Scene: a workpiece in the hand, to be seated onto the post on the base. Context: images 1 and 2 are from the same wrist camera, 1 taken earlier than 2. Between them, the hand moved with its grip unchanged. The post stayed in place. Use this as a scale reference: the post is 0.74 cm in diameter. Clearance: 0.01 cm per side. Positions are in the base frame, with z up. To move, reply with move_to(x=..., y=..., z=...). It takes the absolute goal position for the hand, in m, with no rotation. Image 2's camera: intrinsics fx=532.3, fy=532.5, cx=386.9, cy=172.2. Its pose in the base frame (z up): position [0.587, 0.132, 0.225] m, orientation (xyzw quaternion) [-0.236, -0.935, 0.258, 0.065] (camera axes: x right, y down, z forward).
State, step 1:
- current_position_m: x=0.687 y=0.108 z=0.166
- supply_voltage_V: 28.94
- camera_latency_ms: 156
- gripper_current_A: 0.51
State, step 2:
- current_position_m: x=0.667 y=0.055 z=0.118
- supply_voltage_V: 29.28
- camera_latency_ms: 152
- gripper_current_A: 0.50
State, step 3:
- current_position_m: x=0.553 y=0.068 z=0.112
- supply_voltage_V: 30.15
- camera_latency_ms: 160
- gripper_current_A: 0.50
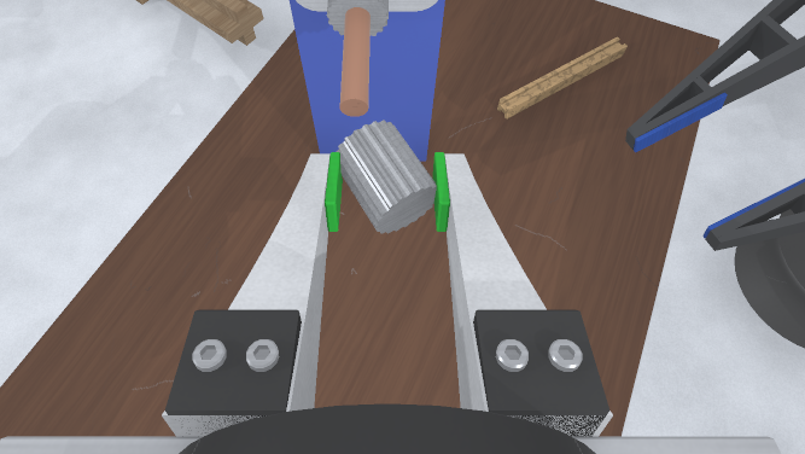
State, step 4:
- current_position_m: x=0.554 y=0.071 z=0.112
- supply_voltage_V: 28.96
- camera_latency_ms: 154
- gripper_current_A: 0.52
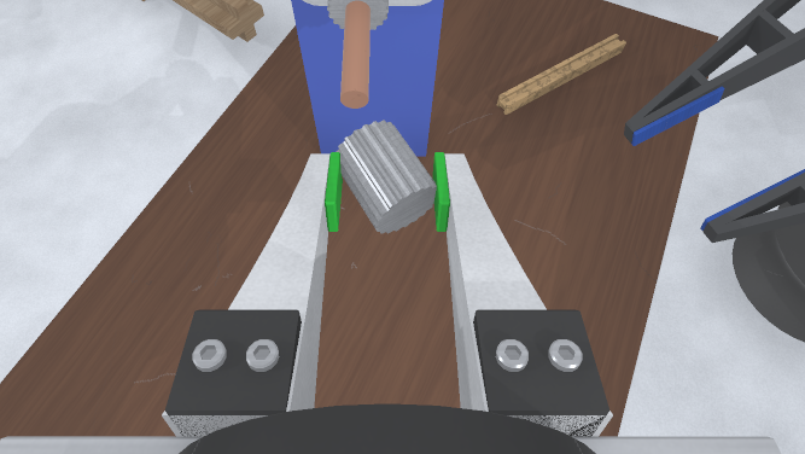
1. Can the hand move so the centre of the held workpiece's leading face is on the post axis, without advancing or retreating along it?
move_to(x=0.557, y=0.070, z=0.115)

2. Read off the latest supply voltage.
28.96 V

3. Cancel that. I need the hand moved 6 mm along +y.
move_to(x=0.554, y=0.077, z=0.112)

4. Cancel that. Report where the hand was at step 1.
x=0.687 y=0.108 z=0.166
